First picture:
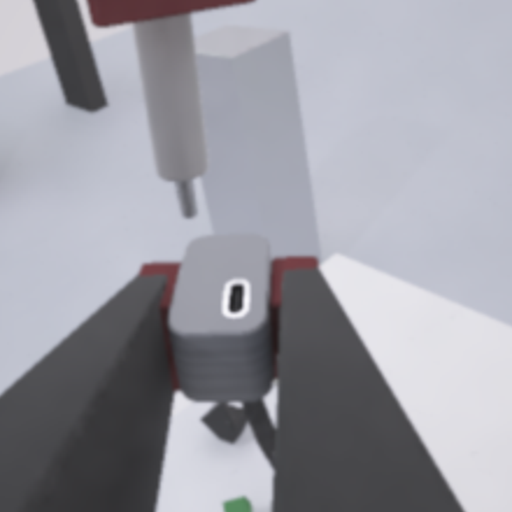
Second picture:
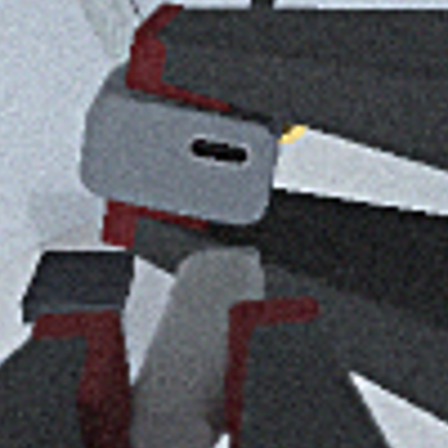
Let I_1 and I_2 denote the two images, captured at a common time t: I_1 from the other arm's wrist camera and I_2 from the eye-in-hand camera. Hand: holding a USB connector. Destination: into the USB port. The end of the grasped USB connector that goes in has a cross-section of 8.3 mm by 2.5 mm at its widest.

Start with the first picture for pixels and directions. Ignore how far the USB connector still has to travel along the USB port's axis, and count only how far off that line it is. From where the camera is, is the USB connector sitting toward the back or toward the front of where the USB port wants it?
front
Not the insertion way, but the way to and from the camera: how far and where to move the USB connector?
3.4 mm farther from the camera
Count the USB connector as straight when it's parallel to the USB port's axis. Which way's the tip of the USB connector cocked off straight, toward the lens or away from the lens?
Toward
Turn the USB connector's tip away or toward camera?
away
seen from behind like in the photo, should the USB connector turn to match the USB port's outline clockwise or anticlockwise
clockwise
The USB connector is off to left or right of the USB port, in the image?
Left
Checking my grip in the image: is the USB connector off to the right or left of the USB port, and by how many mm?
Left, 6.0 mm
